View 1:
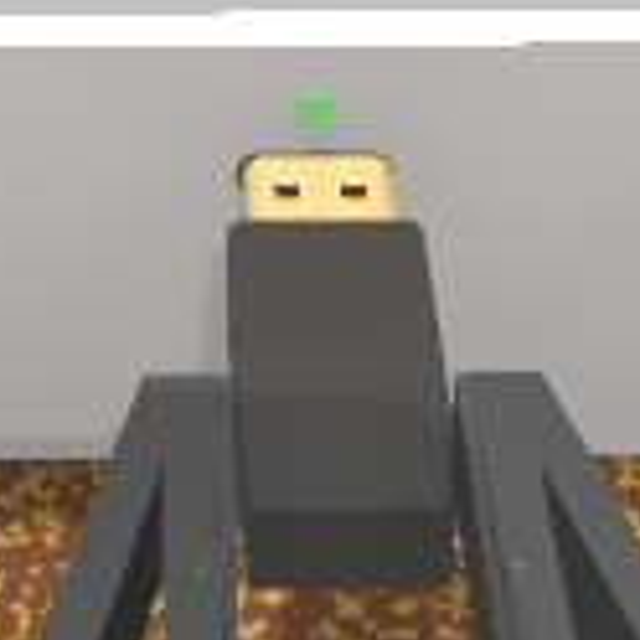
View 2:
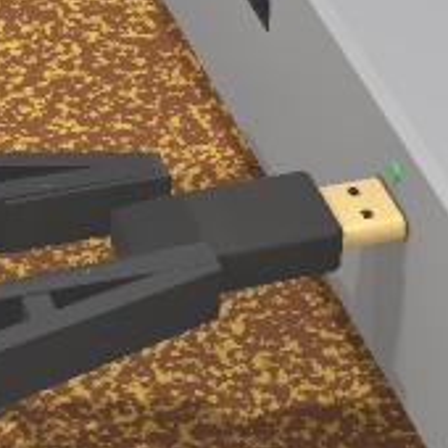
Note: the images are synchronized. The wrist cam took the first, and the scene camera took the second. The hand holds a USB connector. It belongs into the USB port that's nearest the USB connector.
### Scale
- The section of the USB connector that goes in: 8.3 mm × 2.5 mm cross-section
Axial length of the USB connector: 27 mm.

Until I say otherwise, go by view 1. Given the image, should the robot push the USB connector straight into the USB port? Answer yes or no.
Yes. It's lined up and straight, so push it straight in.
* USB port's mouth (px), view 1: (313, 174)
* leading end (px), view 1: (316, 173)
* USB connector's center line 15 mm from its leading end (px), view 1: (333, 361)
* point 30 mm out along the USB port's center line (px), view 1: (351, 603)
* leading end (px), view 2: (391, 207)
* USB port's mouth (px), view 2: (391, 207)
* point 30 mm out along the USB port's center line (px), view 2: (96, 262)
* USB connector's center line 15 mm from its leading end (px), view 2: (245, 234)
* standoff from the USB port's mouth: 0 mm
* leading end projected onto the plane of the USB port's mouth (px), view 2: (392, 206)
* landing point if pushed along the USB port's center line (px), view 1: (316, 171)
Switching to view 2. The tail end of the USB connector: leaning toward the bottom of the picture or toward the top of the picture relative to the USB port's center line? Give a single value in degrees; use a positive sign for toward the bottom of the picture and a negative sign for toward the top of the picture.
0
